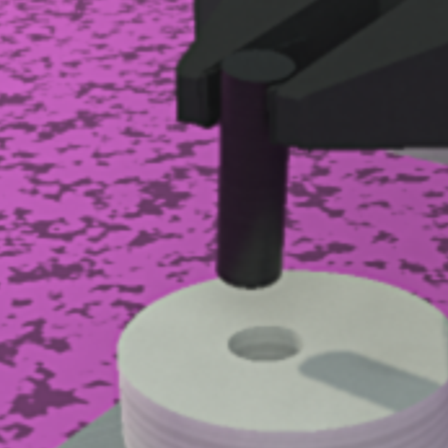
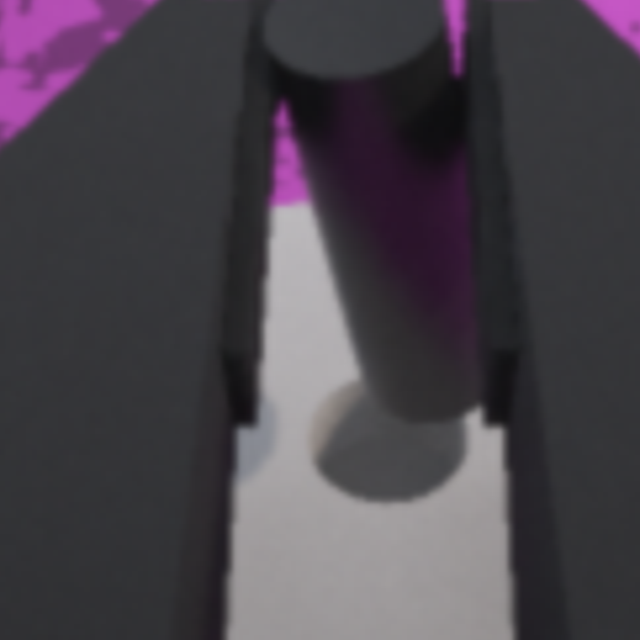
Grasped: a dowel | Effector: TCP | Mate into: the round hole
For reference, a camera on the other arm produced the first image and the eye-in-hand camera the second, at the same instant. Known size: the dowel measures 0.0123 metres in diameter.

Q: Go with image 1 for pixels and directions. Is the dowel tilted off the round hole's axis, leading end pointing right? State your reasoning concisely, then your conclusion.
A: Leading end at (249, 270)
30 mm back along its center line: (255, 124)
If it were straight, that would be at (245, 112)
The difference has a component of 10.2 px right
At about 5.83 px/mm, that's 10.2 / 5.83 = 1.7 mm
Its top leans asin(1.7 / 30) = 3° that way, so its leading end points left
Answer: no

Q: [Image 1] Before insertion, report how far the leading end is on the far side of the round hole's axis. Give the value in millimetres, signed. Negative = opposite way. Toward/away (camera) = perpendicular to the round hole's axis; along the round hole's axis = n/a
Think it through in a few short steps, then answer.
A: Image 1: leading end at (249, 270), round hole at (266, 343)
Image 2: leading end at (434, 366), round hole at (388, 437)
Let g be the gap along the axis, d the offset away from image 1's camera, and s the offset to the right in image 1
s ≈ -2.8 mm
In image 1 it looks 13.3 mm out along the axis: 0.89 g + 0.46 d = 13.3
In image 2 it looks 6.4 mm out along the axis: 0.46 g - 0.68 d - 0.57 s = 6.4
Solving: g = 13.8 mm, d = 2.3 mm
Answer: 2.3

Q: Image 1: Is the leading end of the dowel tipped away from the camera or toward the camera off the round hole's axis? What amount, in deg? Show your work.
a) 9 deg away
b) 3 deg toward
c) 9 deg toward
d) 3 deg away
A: If it were straight, the dowel would be seen about 65° from end-on
It's seen about 56° from end-on
Its top leans 65 - 56 = 9° toward the camera, so its leading end points away from the camera
Answer: a
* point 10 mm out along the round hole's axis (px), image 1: (265, 294)
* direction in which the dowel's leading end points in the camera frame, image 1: [-0.03, 0.85, 0.53]
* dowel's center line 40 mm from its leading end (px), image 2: (357, 28)
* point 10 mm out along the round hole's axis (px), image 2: (389, 387)
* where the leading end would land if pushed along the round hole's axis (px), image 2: (429, 437)
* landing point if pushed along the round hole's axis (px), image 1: (250, 337)

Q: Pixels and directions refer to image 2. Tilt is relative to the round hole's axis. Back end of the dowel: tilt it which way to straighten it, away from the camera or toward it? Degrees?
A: Toward the camera, 5°
